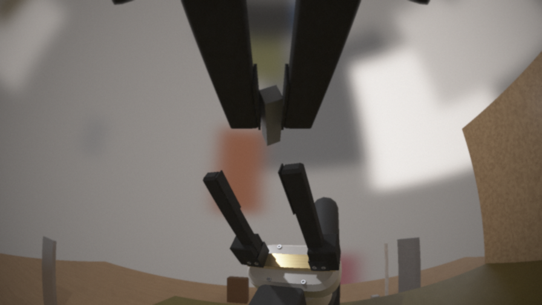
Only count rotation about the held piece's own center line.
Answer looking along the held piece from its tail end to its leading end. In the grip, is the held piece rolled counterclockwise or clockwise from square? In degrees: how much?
Counterclockwise, 21.5 deg
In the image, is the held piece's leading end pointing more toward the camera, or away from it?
Away
